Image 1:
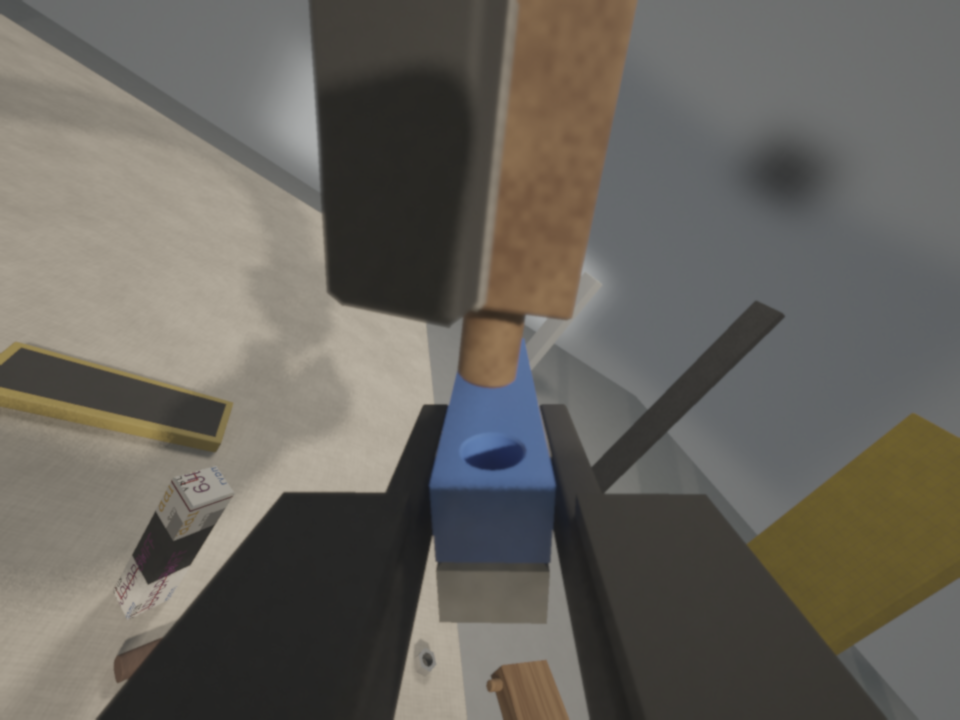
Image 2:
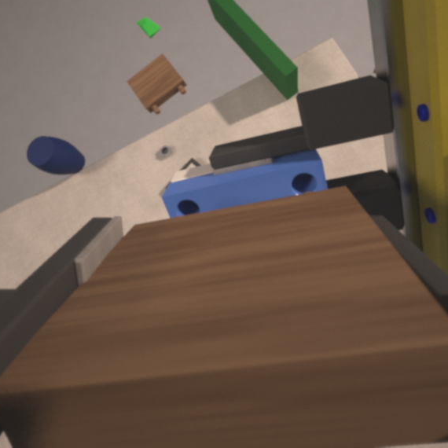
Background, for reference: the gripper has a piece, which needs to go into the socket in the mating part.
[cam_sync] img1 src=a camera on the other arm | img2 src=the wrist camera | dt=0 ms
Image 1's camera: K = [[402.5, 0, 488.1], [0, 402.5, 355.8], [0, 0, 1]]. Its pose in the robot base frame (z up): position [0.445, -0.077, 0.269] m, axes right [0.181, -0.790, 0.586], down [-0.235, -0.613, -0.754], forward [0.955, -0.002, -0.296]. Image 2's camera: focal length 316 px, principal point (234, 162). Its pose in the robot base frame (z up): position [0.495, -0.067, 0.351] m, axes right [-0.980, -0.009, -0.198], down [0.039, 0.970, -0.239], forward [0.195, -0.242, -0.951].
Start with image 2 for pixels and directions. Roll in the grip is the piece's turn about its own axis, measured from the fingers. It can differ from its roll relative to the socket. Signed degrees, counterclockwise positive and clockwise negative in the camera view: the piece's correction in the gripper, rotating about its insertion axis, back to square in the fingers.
-12°
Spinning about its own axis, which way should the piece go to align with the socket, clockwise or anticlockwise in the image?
It should go anticlockwise.
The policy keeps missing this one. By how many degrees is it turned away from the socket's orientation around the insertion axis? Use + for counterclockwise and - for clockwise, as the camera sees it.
-2°
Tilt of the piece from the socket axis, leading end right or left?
right
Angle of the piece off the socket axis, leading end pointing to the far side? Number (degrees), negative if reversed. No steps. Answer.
7
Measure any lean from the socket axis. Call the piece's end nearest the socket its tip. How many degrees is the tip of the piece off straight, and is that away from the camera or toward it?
7°, away from the camera
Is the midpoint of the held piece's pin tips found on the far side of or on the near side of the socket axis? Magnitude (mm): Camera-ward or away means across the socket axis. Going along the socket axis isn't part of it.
0 mm
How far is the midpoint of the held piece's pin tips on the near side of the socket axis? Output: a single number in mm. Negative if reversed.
0
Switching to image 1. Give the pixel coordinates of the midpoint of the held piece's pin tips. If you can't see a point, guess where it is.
(493, 330)
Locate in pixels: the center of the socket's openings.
(493, 385)
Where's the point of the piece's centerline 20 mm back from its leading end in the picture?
(509, 207)
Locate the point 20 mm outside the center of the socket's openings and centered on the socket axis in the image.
(493, 273)
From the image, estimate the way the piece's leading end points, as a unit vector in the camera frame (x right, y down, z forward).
[-0.13, 0.93, 0.35]
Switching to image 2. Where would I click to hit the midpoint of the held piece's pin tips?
(243, 214)
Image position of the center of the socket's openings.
(244, 198)
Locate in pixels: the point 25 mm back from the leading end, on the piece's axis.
(236, 256)
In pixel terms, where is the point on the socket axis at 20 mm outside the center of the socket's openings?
(242, 231)
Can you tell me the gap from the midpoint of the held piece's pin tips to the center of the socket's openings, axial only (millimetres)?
10
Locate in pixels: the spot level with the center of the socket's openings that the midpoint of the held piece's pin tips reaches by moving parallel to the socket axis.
(244, 198)
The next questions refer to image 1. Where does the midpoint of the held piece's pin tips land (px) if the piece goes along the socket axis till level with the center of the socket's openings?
(493, 385)
